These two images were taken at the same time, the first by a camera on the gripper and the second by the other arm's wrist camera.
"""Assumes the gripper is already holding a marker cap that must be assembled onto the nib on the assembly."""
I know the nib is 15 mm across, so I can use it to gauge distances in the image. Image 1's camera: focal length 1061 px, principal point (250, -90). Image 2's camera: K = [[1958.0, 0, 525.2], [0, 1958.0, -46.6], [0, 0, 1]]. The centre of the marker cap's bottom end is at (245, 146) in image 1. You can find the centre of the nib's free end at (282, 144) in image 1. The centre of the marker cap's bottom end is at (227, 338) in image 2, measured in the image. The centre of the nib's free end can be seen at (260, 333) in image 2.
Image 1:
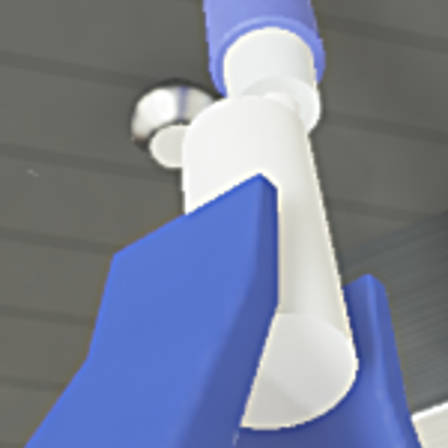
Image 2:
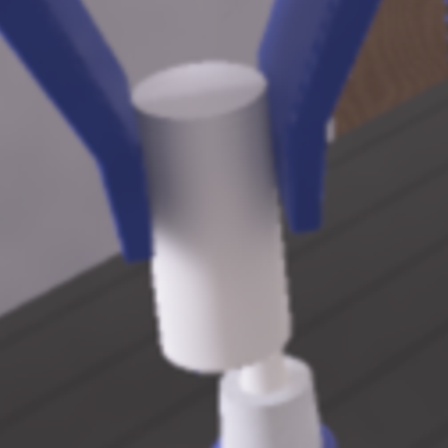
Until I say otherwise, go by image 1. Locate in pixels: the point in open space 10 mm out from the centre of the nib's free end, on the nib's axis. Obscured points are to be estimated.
(291, 190)

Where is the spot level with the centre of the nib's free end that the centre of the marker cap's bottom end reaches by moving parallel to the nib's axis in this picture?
(244, 136)

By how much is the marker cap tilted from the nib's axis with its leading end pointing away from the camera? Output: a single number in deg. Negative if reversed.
0

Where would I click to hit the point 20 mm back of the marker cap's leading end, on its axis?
(258, 246)

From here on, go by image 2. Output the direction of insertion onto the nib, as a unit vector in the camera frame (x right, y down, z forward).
[0.04, 0.93, 0.35]

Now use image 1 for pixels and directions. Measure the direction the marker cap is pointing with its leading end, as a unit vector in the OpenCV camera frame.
[-0.09, -0.45, 0.89]

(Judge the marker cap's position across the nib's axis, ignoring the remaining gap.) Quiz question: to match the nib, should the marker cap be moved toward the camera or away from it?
Away from it

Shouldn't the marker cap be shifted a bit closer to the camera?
No

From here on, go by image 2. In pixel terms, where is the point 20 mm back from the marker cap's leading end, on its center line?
(213, 215)

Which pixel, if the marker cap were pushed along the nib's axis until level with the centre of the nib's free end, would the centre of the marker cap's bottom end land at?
(228, 351)

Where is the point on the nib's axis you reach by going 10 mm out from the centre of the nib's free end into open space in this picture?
(254, 274)
